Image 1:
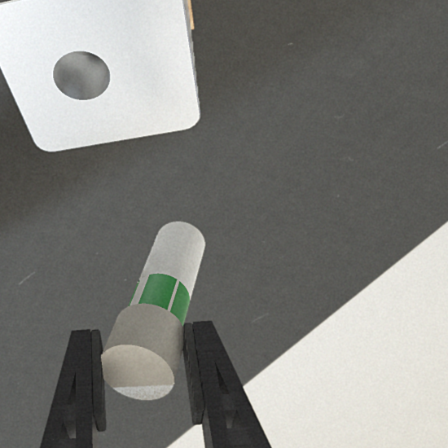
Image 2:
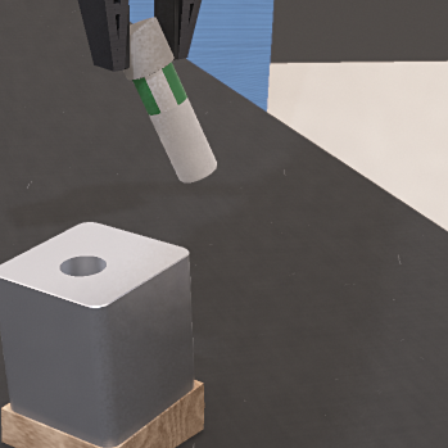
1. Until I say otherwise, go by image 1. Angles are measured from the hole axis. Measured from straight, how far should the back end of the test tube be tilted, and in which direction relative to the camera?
16.6°, away from the camera
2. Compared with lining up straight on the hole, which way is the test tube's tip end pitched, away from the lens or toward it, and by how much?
Away from the lens, 16.6°
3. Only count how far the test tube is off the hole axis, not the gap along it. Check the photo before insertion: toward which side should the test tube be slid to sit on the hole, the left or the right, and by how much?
The left, 25.6 mm
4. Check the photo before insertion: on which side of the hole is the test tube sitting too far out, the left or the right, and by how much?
The right, 25.6 mm
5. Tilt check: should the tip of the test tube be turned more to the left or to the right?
left
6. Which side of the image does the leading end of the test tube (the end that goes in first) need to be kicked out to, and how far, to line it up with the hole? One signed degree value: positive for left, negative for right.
14.6°
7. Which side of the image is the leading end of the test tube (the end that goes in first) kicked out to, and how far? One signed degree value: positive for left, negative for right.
-14.6°
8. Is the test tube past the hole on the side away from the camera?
Yes
